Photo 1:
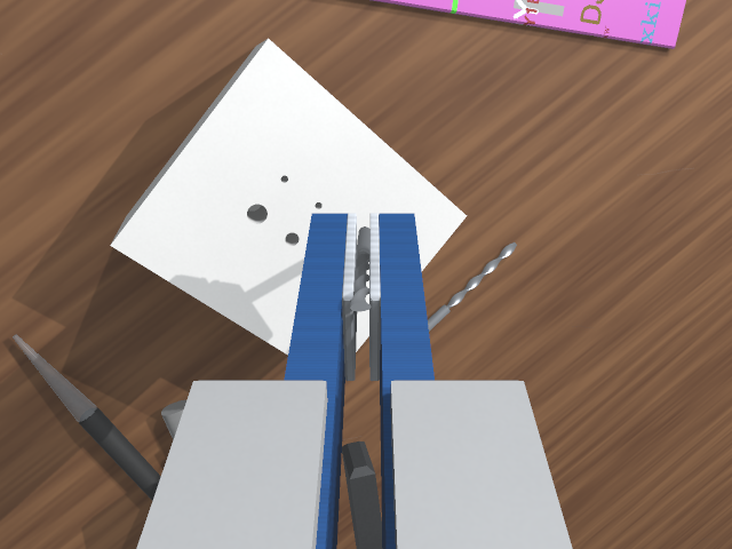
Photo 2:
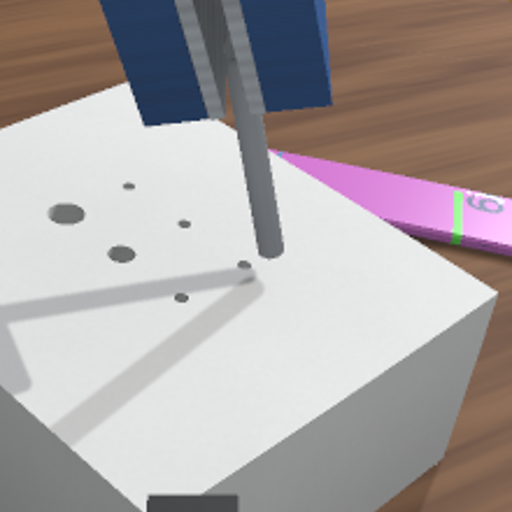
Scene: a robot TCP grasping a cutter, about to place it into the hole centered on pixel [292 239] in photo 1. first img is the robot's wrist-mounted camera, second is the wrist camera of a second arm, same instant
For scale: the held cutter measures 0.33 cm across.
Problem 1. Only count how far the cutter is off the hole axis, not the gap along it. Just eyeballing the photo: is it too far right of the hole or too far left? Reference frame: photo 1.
It's too far right.
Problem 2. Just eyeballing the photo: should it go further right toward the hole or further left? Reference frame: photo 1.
It should go further left.
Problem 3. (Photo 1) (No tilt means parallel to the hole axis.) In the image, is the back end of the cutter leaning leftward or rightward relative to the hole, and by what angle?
Leftward, 16.2°
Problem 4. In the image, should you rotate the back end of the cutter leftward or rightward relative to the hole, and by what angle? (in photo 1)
Rightward, 16.2°
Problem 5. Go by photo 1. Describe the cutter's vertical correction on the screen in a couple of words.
Move it down
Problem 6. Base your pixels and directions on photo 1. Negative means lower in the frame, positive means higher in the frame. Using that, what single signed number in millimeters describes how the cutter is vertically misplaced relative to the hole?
+1 mm
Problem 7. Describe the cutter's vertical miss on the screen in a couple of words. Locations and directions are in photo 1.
Too far up
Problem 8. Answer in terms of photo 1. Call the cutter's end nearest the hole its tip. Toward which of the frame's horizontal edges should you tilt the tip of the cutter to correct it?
Toward the top edge
